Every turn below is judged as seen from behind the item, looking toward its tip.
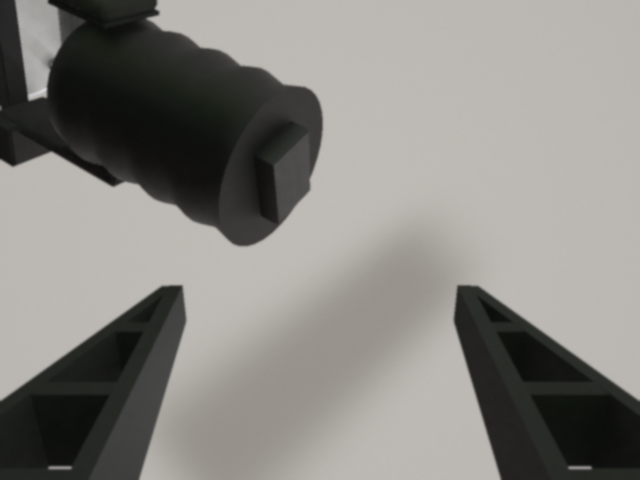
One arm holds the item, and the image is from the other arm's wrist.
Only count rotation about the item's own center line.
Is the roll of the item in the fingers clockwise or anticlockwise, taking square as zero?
Clockwise
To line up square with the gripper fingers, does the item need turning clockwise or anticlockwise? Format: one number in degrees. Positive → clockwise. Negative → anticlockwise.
-17
